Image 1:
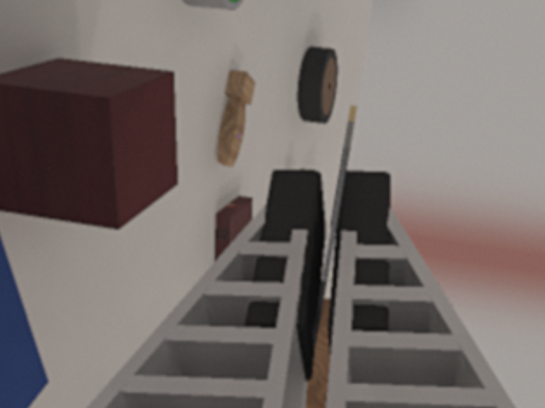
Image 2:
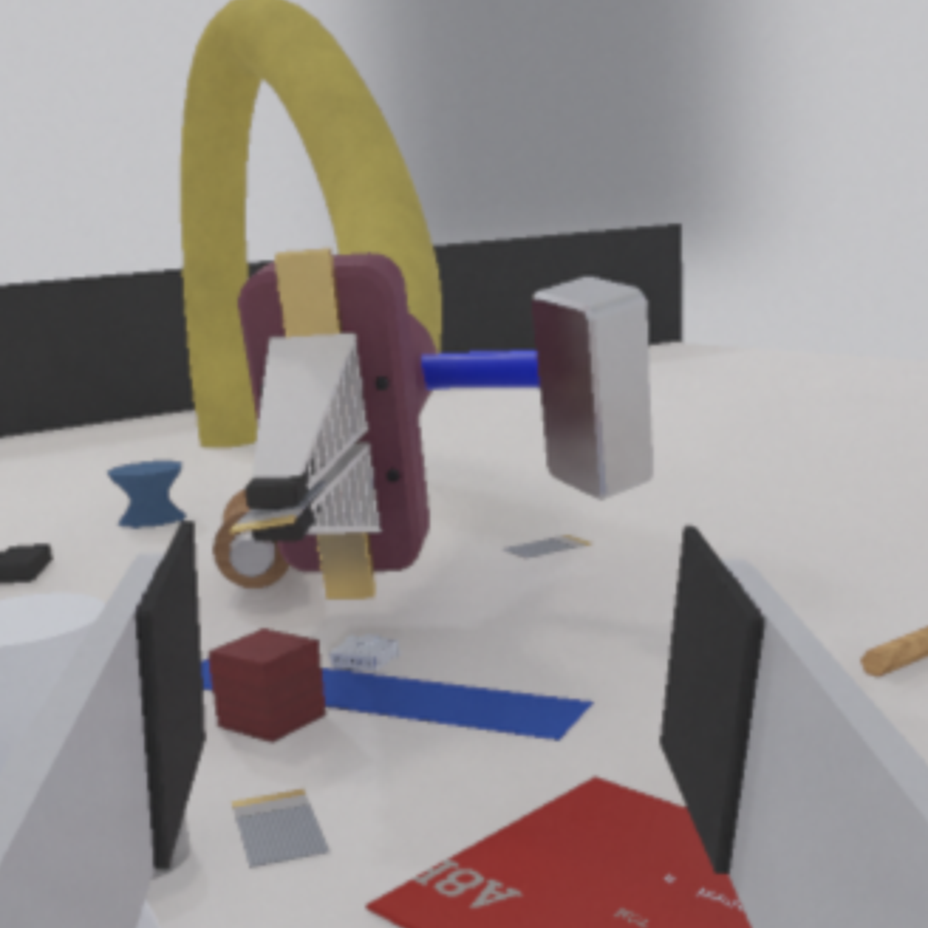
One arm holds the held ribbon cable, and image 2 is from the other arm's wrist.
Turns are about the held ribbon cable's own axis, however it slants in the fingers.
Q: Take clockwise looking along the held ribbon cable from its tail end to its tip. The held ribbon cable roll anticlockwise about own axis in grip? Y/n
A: No
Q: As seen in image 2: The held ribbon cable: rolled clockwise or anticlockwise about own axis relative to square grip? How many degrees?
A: Anticlockwise, 9°
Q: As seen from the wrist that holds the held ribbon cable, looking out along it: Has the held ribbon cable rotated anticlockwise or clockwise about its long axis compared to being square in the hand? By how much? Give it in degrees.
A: Clockwise, 9°
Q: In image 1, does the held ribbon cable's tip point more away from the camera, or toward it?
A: Away
